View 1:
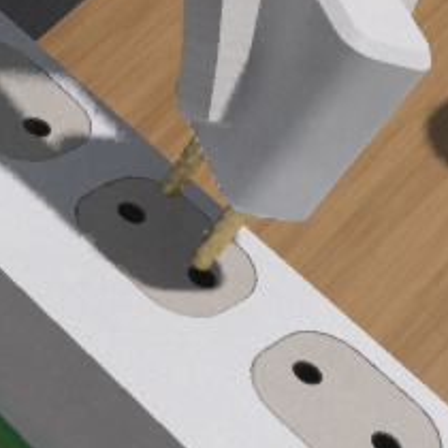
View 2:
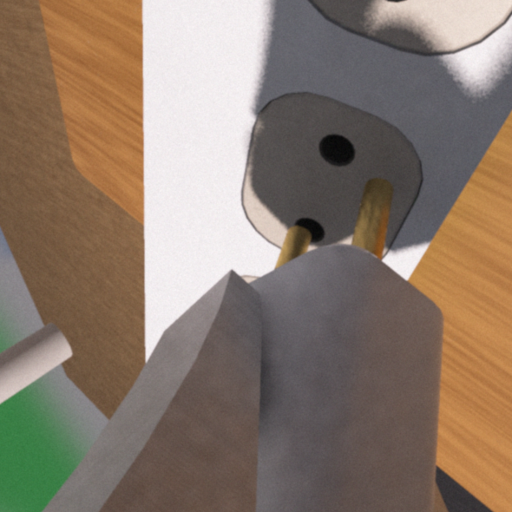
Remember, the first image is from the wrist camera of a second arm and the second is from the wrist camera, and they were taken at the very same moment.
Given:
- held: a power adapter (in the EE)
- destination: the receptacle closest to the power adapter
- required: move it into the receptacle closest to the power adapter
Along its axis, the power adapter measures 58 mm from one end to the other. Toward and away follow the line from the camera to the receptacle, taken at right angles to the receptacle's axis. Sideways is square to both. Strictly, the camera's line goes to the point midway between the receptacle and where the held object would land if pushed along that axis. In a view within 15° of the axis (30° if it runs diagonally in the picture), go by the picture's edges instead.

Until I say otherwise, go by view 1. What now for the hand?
Tilt the power adapter's tail end 7.2 degrees to the left and 5.0 degrees toward the viewer, pivoting on its leading end. Twist it 29.4 degrees anticlockwise, as seen from its tail end. Move the power adapter 1.2 mm to the left and 3.3 mm toward the viewer. Then push it straight in.
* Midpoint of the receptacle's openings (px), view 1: (166, 244)
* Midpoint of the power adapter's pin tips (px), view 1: (182, 226)
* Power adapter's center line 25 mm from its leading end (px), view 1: (254, 130)
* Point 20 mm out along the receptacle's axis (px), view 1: (207, 166)
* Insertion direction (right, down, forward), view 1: [-0.27, 0.64, 0.72]
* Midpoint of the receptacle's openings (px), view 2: (322, 193)
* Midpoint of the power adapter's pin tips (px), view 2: (336, 211)
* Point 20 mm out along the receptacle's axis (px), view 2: (276, 277)
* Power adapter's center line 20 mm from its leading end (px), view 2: (307, 316)
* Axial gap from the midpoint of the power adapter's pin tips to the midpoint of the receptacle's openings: 2.9 mm
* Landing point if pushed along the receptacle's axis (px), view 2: (341, 200)
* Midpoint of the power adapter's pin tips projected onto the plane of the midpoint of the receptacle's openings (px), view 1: (177, 237)

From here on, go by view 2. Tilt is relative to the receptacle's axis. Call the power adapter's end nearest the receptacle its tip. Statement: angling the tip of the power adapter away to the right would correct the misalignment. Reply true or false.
true

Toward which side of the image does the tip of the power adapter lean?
Left
